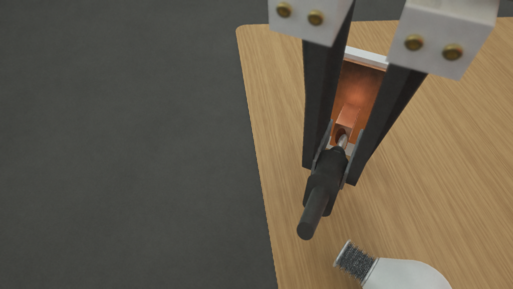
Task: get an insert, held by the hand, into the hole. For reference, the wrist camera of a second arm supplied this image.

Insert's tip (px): (342, 141)
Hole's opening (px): (340, 136)
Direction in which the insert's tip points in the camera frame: [0.43, -0.69, 0.58]
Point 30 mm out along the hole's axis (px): (321, 180)
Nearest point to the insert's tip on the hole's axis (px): (339, 138)
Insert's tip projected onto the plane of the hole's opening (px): (343, 140)

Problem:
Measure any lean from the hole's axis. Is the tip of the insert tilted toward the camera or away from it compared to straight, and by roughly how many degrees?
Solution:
Toward the camera, 3.2°

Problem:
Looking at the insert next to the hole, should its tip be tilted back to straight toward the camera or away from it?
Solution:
Its tip should be tilted back away from the camera.

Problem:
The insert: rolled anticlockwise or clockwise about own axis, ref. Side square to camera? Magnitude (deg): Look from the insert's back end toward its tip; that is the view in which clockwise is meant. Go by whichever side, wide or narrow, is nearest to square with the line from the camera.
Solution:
Anticlockwise, 3.7°

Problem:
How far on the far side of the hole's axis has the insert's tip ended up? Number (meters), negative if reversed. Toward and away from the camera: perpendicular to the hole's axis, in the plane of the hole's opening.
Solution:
+0.001
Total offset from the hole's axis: 0.002 m
